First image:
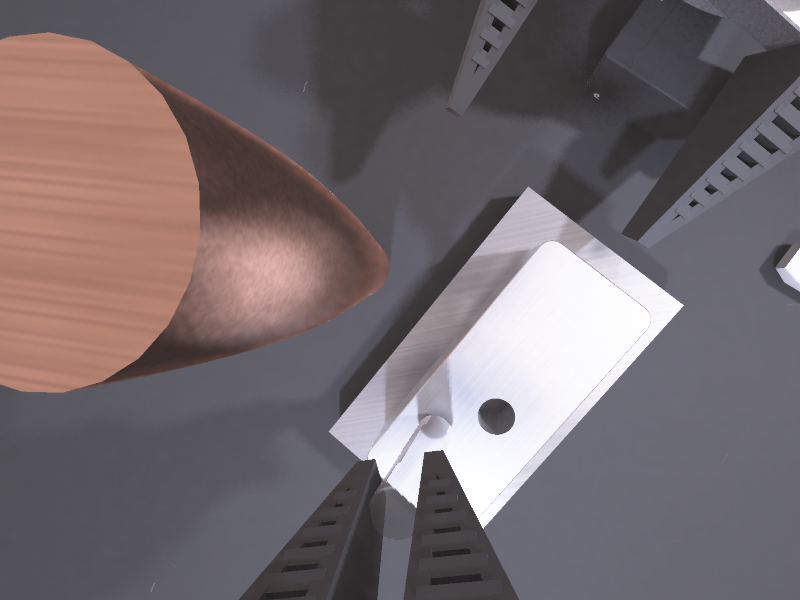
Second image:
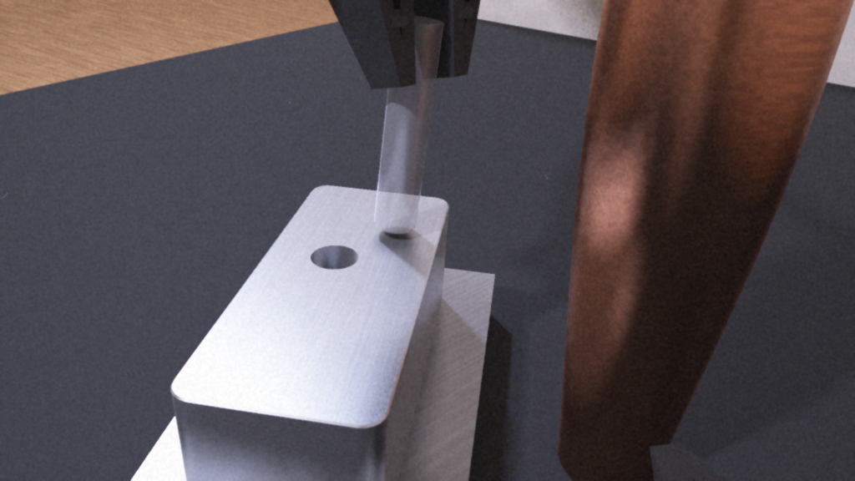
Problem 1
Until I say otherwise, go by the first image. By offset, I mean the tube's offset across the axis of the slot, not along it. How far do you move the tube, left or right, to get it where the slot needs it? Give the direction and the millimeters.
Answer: 19 mm right
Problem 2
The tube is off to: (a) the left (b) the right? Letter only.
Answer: a
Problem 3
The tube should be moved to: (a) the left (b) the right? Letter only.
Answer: b
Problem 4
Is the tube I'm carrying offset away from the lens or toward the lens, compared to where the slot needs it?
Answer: It's offset away from the lens.
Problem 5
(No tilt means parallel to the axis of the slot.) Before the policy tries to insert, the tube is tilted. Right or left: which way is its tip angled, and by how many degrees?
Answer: Right, 5.3 degrees
